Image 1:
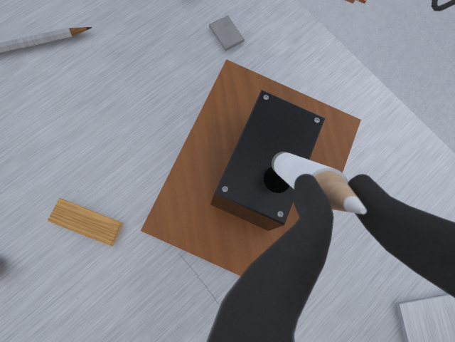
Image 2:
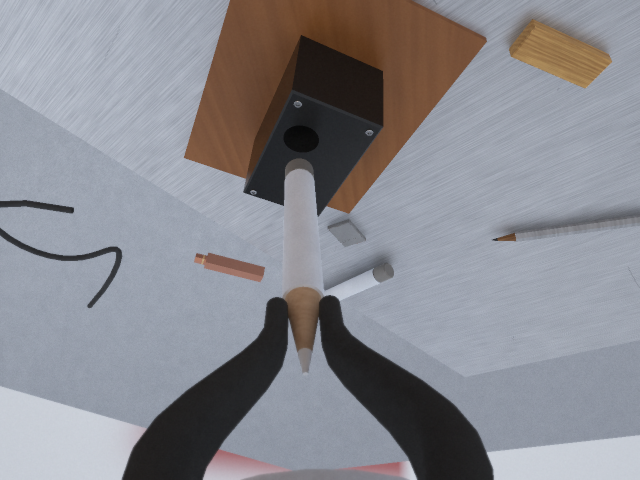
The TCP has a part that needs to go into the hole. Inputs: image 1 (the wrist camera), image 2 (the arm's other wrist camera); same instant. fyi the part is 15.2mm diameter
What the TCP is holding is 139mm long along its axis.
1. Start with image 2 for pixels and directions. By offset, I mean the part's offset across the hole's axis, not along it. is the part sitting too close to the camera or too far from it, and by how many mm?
too far from the camera, 6.4 mm
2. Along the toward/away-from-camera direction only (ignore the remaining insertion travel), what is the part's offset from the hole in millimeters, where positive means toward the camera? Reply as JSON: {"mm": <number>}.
{"mm": -6.4}
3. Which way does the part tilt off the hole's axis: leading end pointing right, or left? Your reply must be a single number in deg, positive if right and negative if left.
-3.9
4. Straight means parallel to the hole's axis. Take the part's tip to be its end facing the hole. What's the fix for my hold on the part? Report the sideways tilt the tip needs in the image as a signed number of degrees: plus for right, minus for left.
3.9°
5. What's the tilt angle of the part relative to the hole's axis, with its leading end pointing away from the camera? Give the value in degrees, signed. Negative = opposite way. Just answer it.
21.3
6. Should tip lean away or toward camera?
toward
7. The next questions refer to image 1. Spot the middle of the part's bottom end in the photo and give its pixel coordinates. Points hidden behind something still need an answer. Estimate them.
(283, 163)
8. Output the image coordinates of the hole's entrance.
(277, 179)
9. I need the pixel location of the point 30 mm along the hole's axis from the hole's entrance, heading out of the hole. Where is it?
(289, 168)
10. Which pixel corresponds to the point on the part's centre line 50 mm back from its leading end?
(297, 171)
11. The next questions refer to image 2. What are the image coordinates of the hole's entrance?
(301, 139)
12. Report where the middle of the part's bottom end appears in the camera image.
(299, 170)
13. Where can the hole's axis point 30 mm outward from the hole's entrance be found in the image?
(295, 179)
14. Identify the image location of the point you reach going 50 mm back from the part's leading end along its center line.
(300, 218)
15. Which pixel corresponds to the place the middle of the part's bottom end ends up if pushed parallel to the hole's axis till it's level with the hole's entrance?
(302, 148)
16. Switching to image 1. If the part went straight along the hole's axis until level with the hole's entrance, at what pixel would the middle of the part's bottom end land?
(276, 170)
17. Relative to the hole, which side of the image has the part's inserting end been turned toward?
Right
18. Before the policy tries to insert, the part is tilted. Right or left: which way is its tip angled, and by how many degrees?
Right, 6.5 degrees
